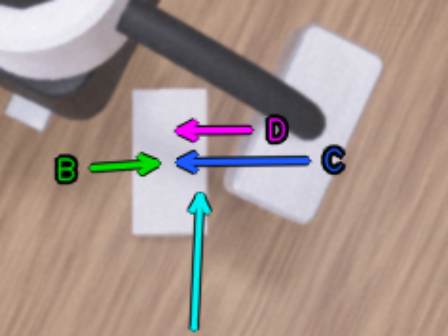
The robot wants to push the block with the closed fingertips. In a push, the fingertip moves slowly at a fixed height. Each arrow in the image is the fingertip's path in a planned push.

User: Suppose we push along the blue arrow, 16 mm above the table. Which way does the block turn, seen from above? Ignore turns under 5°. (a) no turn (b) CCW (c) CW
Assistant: a
